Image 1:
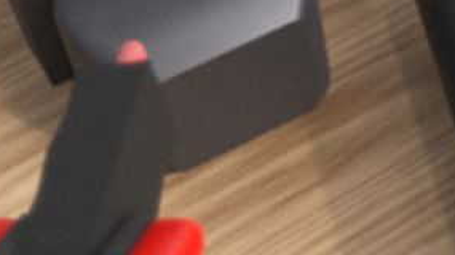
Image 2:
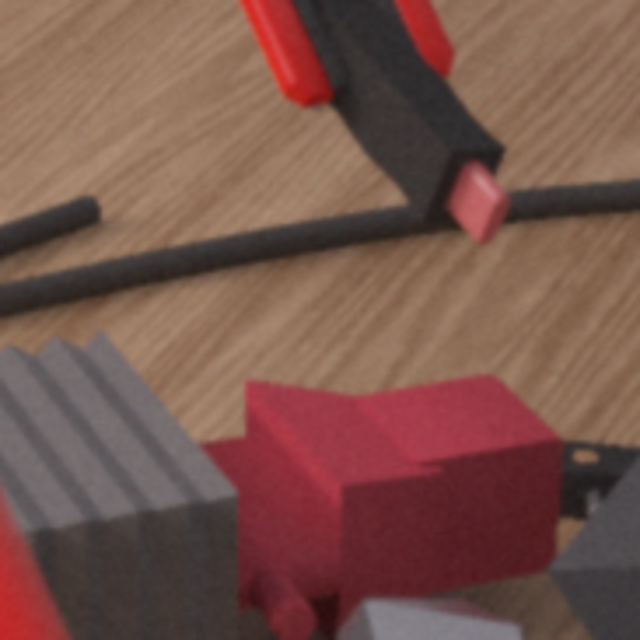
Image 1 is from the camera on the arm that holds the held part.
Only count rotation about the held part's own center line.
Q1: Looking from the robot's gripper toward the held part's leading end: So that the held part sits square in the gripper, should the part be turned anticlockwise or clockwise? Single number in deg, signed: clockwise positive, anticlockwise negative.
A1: +10.3
